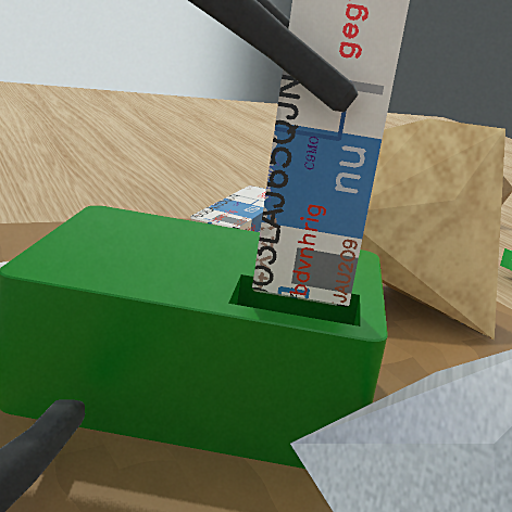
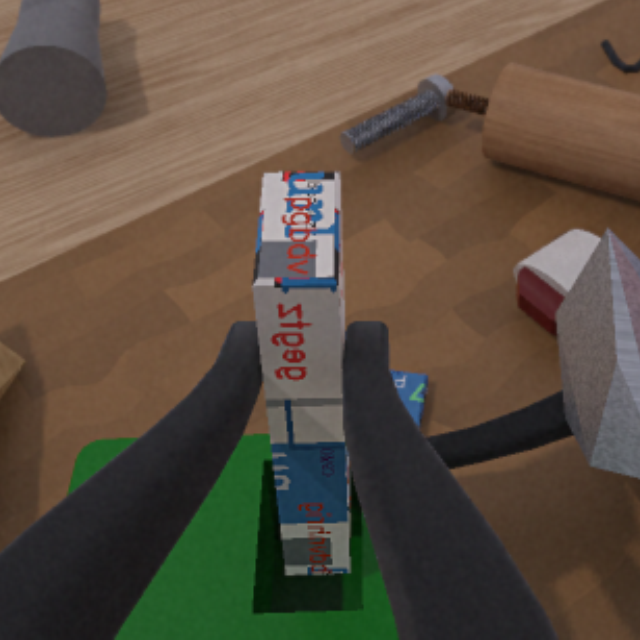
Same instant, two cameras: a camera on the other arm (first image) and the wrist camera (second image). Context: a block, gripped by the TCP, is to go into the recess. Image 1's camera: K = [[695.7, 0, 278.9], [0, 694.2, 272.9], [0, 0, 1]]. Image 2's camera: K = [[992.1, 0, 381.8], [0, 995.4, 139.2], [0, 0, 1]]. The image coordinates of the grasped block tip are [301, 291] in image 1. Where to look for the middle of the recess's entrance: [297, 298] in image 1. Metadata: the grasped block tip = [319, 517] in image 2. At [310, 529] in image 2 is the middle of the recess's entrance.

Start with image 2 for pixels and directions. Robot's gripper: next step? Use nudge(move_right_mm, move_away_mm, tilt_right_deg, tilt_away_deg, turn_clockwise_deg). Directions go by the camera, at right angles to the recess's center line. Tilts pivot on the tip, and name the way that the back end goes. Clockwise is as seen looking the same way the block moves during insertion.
nudge(-2.0, -0.5, -1, 0, 0)

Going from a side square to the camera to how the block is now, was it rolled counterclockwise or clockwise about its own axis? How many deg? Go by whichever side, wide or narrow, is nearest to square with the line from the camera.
5° clockwise
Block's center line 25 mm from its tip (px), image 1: [319, 188]
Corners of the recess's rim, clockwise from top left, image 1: [241, 274], [359, 294], [360, 326], [228, 303]
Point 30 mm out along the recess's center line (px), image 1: [317, 176]
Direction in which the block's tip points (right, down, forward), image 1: [-0.14, 0.92, 0.37]
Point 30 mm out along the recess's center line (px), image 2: [299, 431]
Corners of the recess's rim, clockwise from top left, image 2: [263, 459], [361, 456], [363, 610], [251, 613]
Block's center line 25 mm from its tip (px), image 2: [313, 434]
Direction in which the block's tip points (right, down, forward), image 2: [0.00, 0.78, 0.62]
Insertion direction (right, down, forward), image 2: [0.01, 0.78, 0.62]
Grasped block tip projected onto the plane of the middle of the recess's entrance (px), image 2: [320, 526]
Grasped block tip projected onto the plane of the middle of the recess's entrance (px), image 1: [299, 302]
